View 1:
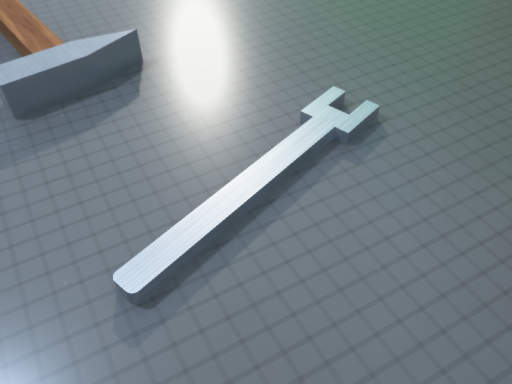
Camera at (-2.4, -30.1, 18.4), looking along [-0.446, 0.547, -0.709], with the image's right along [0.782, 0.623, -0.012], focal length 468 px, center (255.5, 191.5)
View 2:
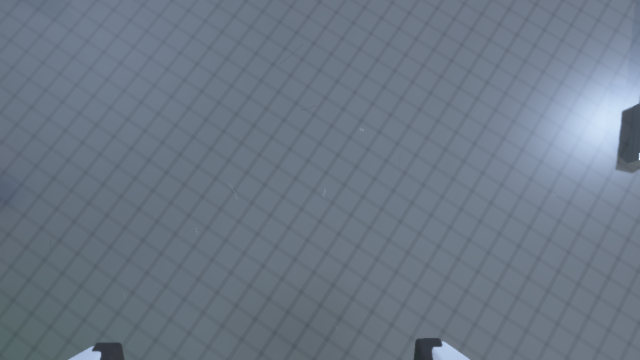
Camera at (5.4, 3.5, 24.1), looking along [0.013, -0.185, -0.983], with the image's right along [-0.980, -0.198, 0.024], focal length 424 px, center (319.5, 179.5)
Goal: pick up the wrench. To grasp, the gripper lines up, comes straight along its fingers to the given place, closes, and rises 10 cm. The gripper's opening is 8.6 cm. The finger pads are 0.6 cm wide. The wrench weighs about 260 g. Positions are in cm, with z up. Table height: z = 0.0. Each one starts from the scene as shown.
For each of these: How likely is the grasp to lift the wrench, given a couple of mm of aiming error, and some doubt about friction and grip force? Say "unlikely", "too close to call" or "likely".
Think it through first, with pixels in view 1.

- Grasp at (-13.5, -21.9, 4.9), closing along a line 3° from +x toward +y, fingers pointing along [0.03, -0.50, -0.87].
Open fingertips: (100, 154) and (259, 241)
Their height above the table: 4.9 cm
Way in: clear.
Between the pads: nothing. They close 4.4 cm short of it.
Answer: unlikely

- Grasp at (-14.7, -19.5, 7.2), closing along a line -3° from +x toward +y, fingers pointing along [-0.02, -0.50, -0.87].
Open fingertips: (121, 73) and (265, 153)
Their height above the table: 7.2 cm
Way in: clear.
Between the pads: nothing. They close 7.1 cm short of it.
Answer: unlikely
